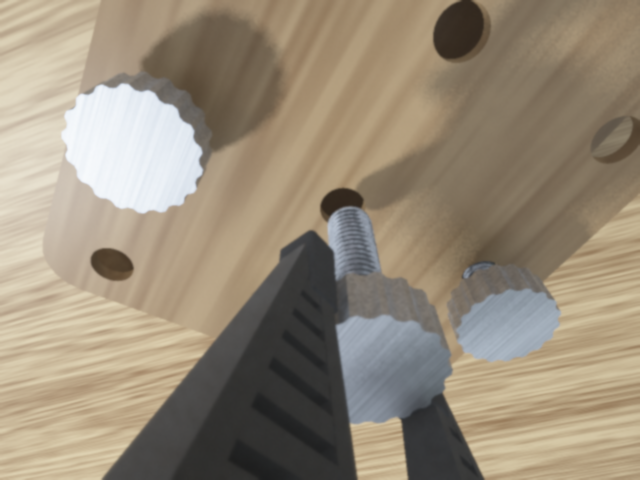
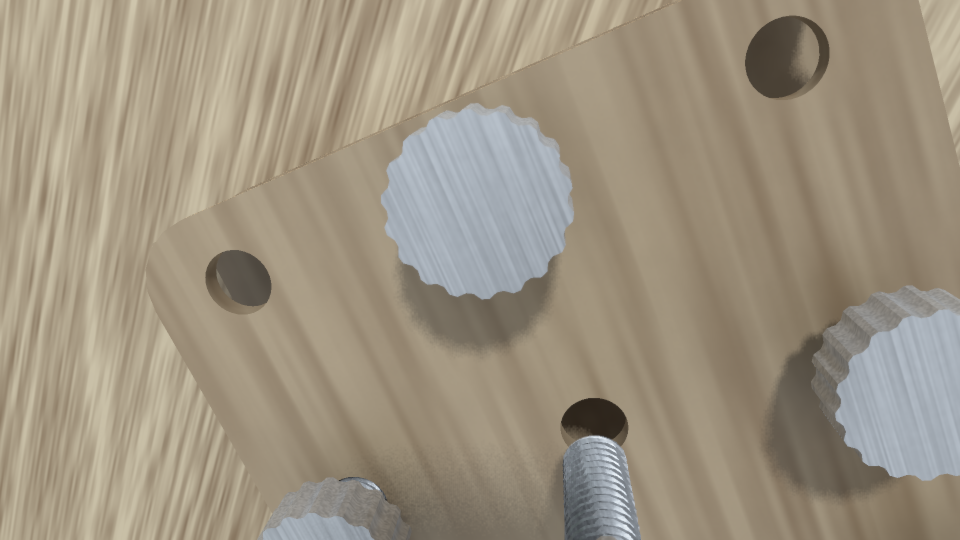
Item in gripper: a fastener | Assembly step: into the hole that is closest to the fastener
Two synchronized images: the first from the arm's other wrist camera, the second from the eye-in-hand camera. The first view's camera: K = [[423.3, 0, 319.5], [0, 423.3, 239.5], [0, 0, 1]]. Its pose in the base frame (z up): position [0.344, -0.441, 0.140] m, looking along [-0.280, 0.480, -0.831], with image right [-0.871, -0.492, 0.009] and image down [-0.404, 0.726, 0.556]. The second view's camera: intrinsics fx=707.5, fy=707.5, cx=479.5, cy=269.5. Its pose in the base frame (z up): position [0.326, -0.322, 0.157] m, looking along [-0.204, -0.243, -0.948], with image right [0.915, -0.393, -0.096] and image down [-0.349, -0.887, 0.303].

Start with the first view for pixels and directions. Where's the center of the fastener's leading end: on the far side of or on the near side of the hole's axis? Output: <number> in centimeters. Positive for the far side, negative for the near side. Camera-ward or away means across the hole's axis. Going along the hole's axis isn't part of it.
-0.03
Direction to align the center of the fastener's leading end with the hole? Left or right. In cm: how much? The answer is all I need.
0.14 cm left
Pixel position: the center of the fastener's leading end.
(349, 224)
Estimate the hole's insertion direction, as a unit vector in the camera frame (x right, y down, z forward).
[-0.01, -0.56, 0.83]
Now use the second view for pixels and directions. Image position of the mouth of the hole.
(594, 428)
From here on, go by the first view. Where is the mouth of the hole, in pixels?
(342, 208)
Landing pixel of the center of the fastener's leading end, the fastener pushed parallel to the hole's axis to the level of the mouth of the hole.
(347, 206)
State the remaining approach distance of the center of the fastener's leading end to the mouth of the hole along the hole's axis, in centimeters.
0.99 cm
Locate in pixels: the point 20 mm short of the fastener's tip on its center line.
(355, 269)
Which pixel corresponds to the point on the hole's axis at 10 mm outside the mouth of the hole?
(344, 226)
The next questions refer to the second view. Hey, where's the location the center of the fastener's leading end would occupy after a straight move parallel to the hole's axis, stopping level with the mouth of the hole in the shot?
(591, 434)
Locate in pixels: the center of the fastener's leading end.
(594, 462)
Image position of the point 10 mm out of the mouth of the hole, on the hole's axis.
(597, 456)
